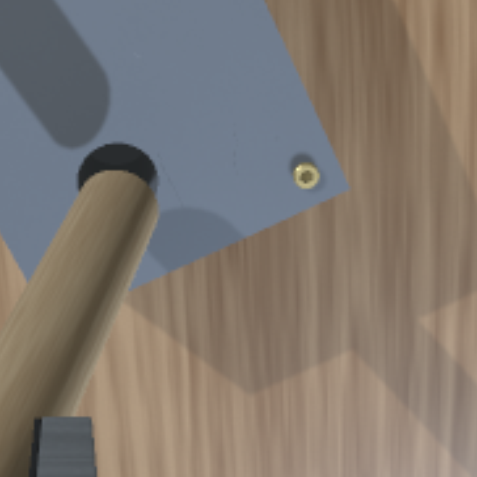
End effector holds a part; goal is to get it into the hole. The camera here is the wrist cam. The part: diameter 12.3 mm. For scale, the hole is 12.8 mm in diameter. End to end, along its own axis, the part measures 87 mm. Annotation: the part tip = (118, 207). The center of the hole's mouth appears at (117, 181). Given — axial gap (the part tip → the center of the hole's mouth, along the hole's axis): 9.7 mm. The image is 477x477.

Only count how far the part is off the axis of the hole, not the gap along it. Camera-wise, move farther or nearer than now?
Nearer

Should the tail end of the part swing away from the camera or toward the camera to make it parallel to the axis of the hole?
toward

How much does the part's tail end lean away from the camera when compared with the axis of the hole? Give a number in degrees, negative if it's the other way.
6

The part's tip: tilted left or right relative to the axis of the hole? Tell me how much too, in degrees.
right, 13°

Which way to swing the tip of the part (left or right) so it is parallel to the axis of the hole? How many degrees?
left, 13°
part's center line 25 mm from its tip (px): (77, 290)
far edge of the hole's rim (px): (118, 219)
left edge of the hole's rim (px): (77, 182)
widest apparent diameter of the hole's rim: 81 px
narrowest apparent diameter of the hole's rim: 76 px
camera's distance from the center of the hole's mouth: 19.3 cm
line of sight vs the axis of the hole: 19°
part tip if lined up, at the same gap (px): (118, 202)
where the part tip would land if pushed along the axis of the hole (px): (117, 186)
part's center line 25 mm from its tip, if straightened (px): (120, 274)
